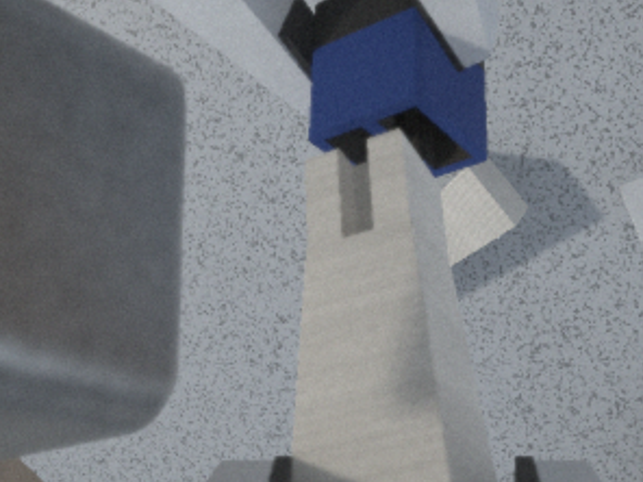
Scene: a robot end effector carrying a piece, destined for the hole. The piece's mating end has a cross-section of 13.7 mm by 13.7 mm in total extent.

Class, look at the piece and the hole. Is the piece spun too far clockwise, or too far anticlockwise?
clockwise

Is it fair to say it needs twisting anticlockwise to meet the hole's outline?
Yes

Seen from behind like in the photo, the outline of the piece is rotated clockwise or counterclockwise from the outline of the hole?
clockwise

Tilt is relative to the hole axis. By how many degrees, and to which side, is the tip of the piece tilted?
5° to the left

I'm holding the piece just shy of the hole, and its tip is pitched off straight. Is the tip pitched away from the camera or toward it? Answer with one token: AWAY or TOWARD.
AWAY

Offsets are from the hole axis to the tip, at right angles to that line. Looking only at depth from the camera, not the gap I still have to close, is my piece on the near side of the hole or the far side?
It's on the near side.

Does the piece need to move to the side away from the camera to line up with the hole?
Yes

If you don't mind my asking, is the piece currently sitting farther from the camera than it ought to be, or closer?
closer

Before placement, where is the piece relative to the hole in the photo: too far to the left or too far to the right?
It's too far to the left.

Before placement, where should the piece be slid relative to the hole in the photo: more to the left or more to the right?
It should be slid more to the right.

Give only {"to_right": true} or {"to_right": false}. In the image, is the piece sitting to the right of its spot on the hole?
{"to_right": false}
